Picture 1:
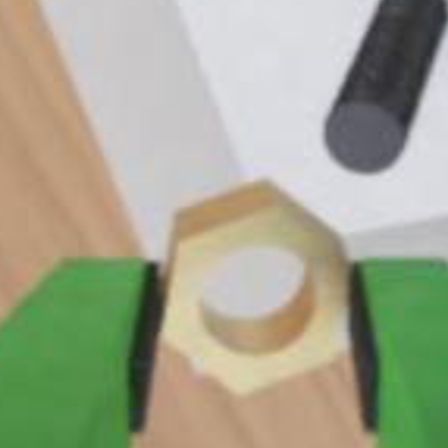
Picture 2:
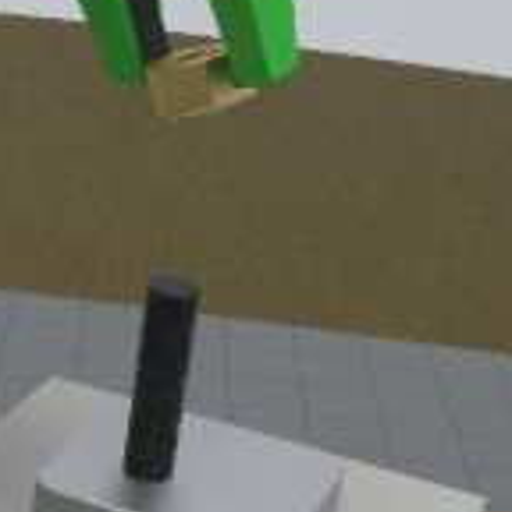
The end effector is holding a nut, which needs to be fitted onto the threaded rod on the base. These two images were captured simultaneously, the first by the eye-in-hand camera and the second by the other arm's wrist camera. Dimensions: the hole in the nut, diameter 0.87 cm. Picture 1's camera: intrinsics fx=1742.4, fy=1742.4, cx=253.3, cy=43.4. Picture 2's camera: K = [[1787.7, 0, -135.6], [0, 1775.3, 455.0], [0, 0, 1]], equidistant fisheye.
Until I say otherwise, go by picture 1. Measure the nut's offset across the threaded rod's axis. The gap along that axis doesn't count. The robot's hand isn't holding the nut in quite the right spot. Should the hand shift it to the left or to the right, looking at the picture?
It should shift it to the right.
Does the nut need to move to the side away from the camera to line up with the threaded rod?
Yes
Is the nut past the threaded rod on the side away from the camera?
No
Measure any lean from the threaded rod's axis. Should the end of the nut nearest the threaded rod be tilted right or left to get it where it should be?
right
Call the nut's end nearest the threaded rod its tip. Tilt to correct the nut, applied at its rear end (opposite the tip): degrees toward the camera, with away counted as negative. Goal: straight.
-16°
